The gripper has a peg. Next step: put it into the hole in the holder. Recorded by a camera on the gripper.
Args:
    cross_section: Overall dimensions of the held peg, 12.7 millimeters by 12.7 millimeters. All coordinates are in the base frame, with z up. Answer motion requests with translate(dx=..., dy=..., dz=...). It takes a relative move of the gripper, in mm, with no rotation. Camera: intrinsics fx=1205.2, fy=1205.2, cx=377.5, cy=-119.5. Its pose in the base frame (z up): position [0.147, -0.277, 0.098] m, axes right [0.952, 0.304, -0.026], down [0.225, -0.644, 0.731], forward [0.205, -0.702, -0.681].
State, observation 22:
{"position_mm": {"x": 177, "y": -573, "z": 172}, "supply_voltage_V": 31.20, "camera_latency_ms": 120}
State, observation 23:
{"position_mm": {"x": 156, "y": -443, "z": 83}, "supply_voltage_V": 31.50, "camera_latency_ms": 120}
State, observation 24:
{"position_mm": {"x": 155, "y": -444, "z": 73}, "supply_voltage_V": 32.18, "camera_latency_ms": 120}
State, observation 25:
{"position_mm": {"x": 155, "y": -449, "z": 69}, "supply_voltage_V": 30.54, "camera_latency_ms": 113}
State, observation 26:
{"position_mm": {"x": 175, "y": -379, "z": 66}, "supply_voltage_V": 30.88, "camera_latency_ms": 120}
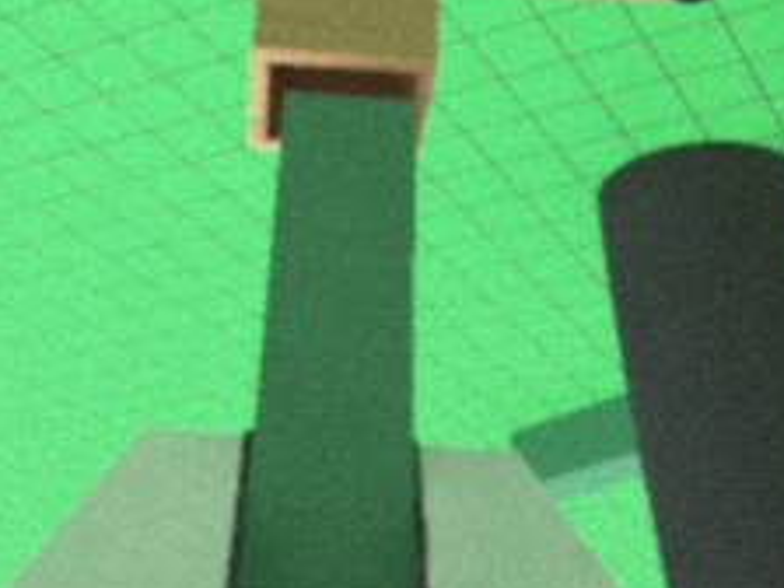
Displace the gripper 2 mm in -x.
translate(dx=-2, dy=0, dz=0)
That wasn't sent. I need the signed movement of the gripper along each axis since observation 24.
{"x": 20, "y": 65, "z": -7}
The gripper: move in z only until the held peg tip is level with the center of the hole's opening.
translate(dx=0, dy=0, dz=-2)
